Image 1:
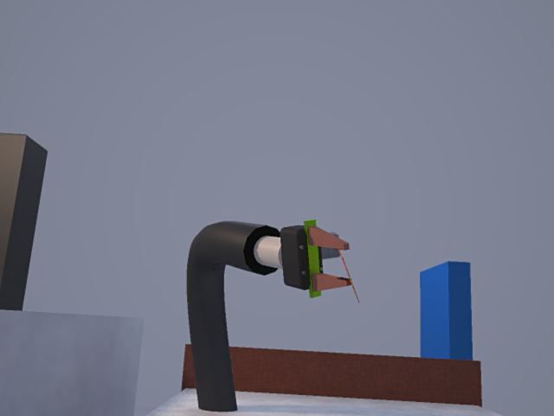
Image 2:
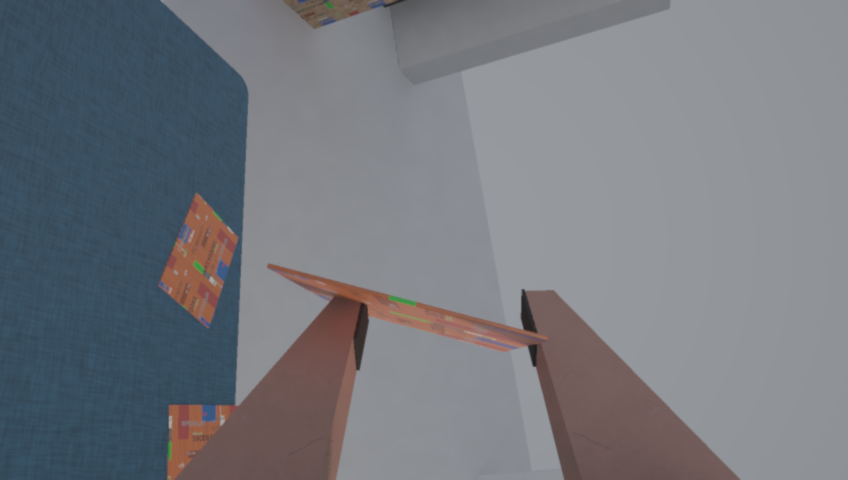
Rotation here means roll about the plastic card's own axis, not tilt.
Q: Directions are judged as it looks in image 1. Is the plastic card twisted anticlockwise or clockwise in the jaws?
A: anticlockwise

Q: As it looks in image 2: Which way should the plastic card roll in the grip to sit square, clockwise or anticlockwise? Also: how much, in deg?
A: 16.0° anticlockwise

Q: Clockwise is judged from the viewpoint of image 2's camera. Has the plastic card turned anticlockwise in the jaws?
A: no
